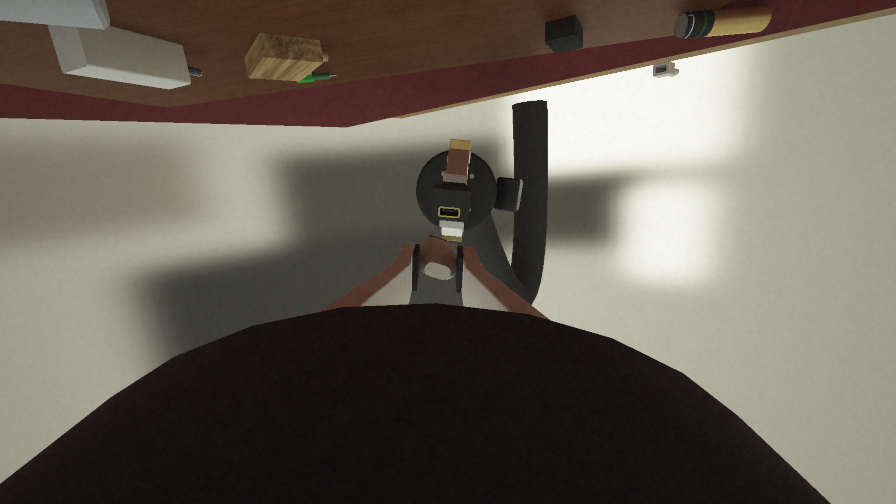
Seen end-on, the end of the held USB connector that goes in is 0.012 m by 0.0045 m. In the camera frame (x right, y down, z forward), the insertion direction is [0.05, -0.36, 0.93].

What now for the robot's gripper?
Swing the held USB connector's back end 4 degrees left and 3 degrees down in the image, pivoting on its tip. Roll it 14 degrees counterclockwise, as seen from its back end. Move the held USB connector 3.1 mm right and 3.2 mm up in the image. Then push it straight in.
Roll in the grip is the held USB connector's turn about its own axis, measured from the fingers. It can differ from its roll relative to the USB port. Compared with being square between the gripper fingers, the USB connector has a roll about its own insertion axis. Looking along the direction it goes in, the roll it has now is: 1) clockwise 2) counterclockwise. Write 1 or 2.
1
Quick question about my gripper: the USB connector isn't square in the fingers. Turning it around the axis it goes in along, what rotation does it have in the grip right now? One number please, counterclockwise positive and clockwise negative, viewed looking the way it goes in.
-16°
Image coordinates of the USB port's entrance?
[449, 212]
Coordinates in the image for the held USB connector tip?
[438, 241]
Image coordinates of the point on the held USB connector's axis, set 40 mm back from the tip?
[437, 267]
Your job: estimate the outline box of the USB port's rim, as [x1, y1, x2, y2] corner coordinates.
[439, 207, 458, 216]
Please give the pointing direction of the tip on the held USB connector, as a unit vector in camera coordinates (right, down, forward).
[-0.01, -0.31, 0.95]
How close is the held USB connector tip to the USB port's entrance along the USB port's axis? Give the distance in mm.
Hard to tell from nearly end-on: probably 38 to 63 mm. A look from the side would help.
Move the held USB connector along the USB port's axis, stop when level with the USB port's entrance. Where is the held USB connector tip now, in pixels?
[444, 216]
